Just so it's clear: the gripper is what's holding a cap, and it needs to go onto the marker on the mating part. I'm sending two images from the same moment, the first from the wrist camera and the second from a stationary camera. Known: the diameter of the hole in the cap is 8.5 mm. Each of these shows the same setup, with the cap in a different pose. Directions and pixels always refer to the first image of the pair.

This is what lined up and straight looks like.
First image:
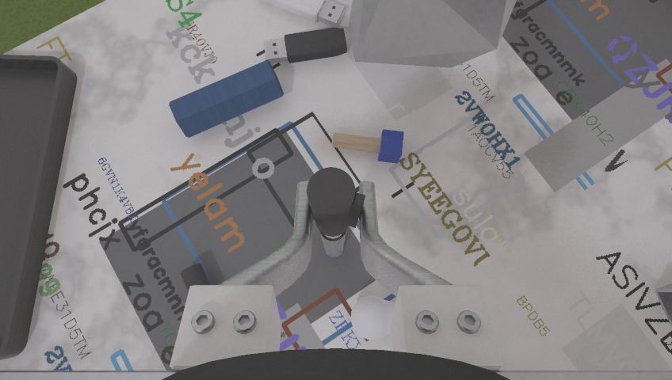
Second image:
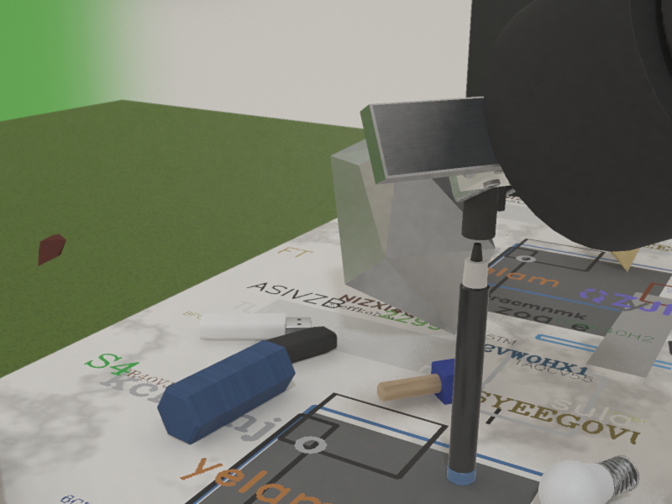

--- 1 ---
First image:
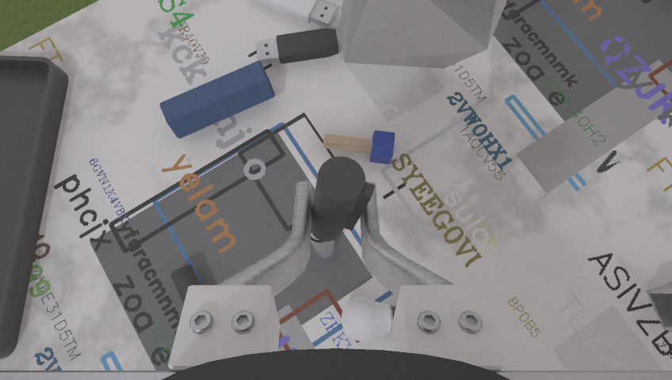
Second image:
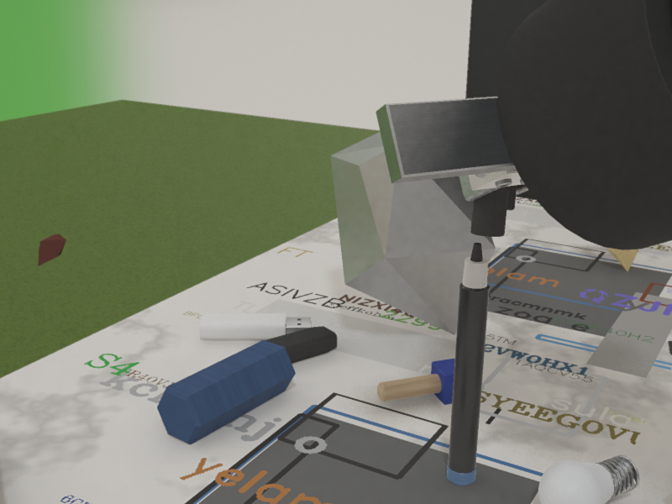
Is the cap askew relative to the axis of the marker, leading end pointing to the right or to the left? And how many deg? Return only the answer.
6° left

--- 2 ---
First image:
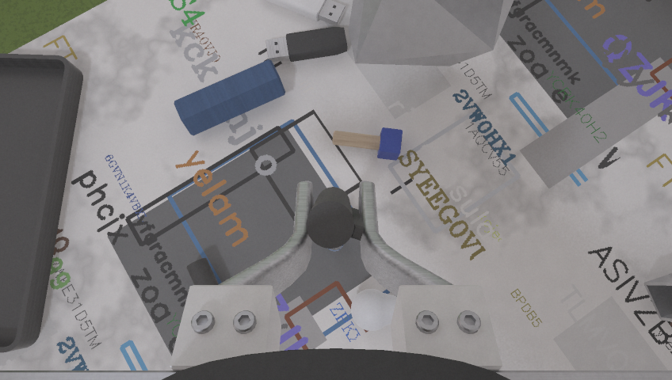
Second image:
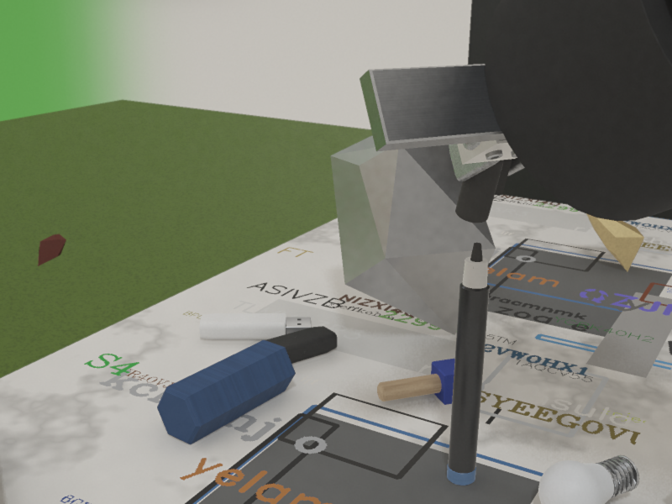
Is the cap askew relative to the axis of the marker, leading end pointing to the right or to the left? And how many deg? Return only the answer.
1° right

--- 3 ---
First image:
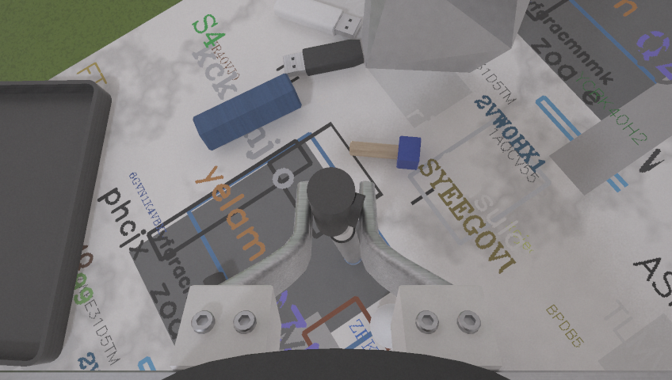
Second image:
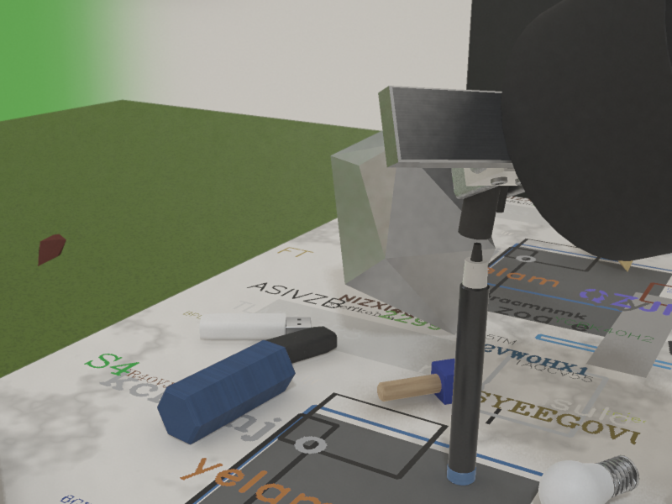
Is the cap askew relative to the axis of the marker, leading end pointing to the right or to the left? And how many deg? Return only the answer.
5° left

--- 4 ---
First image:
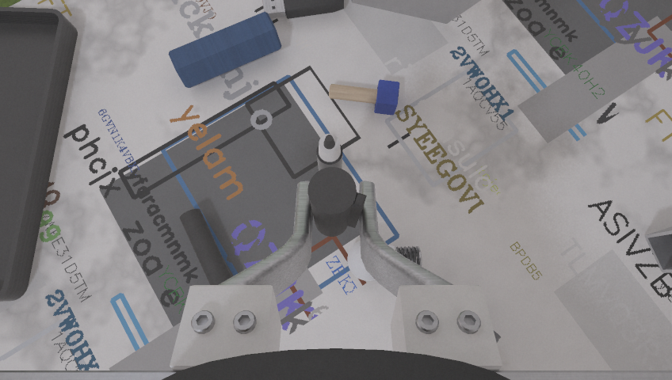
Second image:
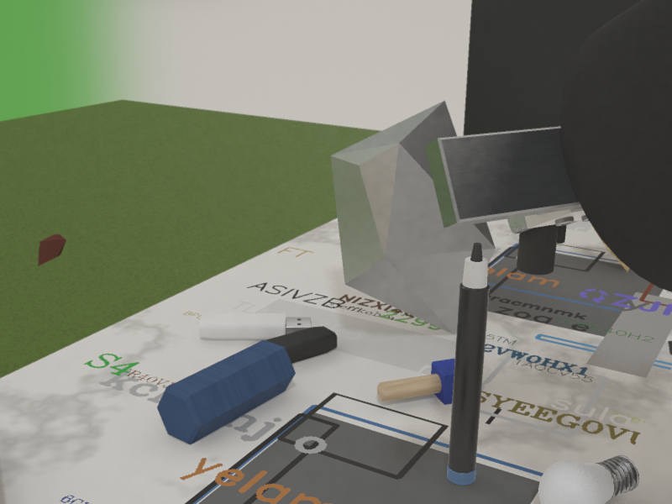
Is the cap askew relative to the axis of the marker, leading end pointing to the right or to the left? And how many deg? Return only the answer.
0°
